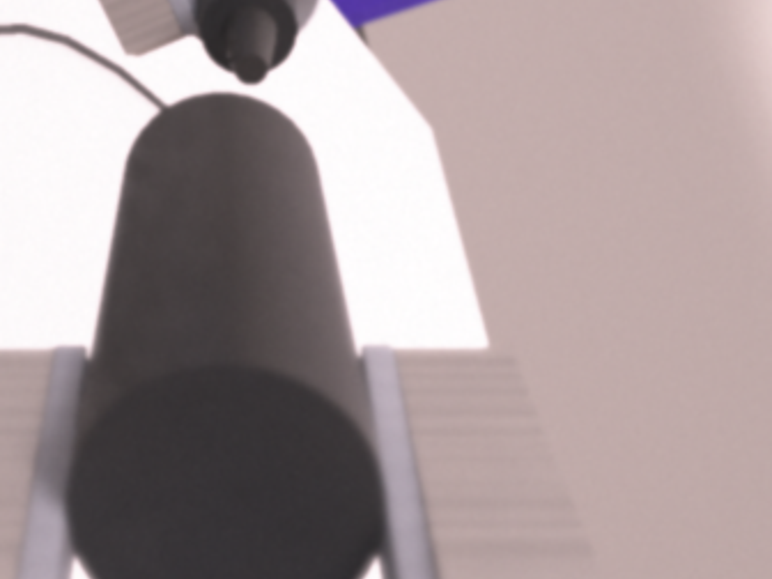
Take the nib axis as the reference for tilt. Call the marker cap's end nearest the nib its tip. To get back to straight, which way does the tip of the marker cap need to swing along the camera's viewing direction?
Toward the camera
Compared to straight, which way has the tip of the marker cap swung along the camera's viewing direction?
Away from the camera
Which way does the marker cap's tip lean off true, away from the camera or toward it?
Away
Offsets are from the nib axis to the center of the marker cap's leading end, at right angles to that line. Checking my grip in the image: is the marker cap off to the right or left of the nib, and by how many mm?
Left, 3.1 mm
